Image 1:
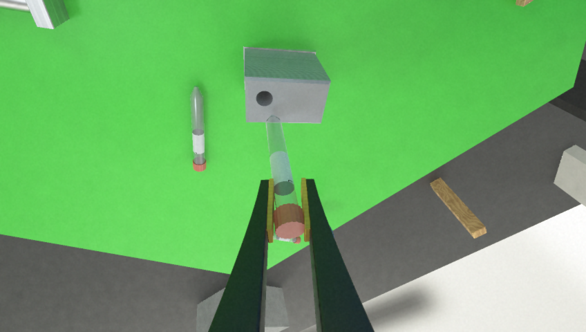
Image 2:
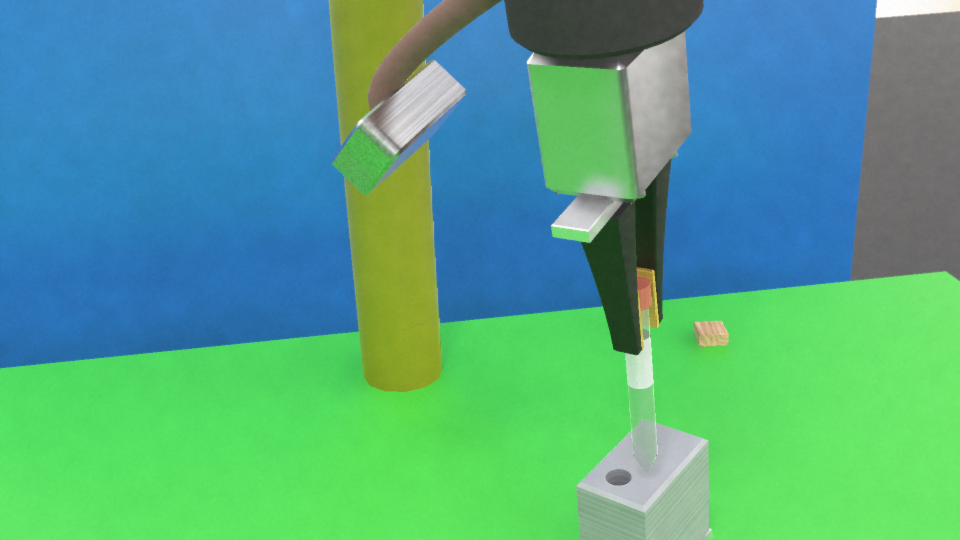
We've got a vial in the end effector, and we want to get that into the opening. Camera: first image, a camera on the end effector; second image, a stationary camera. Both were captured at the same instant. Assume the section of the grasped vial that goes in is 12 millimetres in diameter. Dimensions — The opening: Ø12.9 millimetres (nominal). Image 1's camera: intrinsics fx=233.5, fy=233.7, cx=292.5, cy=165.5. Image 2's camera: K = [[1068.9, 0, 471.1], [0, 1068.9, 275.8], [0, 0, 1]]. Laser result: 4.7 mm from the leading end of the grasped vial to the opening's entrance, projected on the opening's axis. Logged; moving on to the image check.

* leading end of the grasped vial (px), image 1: (272, 116)
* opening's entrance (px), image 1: (264, 98)
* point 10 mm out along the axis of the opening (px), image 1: (265, 105)
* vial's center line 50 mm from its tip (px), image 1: (278, 156)
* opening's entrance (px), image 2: (618, 477)
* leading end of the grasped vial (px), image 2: (646, 470)
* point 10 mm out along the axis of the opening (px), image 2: (617, 461)
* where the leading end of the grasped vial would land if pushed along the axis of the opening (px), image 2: (646, 478)
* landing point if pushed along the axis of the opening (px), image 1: (271, 112)
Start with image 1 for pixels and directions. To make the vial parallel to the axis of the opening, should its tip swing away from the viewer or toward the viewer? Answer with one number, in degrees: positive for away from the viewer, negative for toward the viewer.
-1
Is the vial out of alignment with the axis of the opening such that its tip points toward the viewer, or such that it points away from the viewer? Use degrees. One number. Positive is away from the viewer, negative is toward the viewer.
+1
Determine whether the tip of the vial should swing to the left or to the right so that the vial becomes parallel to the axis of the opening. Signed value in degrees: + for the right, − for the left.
0
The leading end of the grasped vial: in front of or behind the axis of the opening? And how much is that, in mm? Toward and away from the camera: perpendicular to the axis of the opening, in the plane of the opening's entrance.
behind, 13 mm
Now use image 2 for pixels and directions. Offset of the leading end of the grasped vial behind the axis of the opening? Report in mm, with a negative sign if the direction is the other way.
-1
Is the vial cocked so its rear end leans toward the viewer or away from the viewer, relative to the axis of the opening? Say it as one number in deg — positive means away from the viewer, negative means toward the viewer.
+1
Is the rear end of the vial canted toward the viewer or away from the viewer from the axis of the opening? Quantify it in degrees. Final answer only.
away, 1 deg
